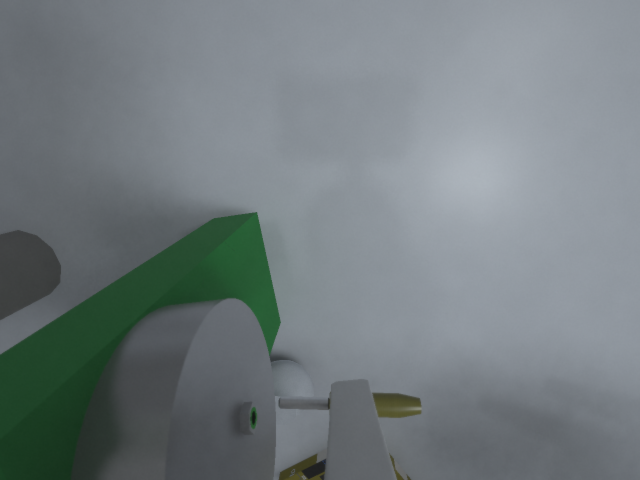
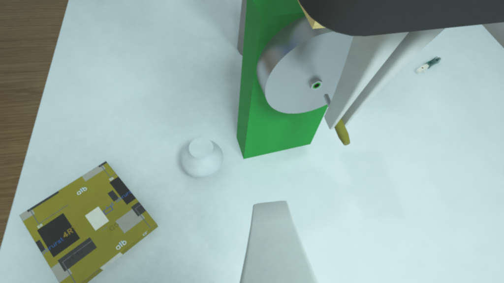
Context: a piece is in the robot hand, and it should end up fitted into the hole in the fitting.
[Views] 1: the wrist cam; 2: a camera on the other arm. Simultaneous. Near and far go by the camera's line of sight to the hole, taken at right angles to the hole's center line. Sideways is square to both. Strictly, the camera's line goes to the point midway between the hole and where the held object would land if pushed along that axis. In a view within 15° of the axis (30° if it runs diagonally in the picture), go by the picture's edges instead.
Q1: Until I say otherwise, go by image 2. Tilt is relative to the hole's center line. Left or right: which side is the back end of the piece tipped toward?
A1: Left

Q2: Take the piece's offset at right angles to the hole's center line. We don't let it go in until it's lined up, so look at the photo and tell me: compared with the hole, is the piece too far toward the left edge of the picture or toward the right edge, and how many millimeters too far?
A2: Toward the right edge, 2.6 mm

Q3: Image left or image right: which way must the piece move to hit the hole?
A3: Image left

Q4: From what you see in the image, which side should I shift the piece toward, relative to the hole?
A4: The left

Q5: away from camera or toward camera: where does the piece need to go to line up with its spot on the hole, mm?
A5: toward camera, 3.8 mm

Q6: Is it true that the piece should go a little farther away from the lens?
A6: No

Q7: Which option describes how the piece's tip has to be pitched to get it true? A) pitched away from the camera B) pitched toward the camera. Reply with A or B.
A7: B

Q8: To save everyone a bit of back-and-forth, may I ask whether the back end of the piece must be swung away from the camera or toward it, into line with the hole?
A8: Away
